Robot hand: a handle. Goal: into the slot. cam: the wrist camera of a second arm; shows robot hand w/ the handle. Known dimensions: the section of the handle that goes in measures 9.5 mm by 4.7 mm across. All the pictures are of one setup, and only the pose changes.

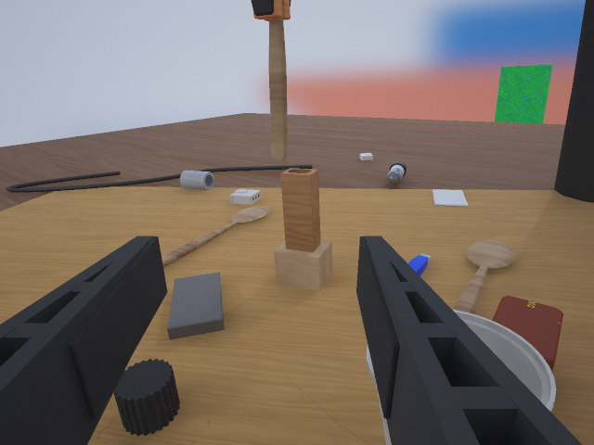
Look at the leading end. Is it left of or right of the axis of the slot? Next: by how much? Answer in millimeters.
Left, 10.4 mm
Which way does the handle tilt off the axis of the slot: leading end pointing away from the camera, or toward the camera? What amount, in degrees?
Away, 1.1 degrees
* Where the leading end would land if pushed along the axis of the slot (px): (280, 170)
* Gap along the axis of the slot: 5.6 mm

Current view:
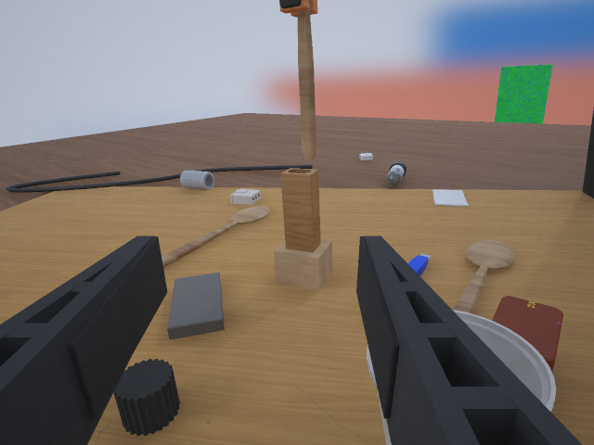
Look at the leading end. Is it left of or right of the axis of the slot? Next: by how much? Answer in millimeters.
Right, 5.8 mm
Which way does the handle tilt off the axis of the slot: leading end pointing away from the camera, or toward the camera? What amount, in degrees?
0.0 degrees
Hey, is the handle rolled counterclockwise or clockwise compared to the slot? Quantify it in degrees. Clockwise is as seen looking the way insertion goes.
Clockwise, 28.7 degrees
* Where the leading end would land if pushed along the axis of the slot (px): (310, 171)
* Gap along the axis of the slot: 6.9 mm
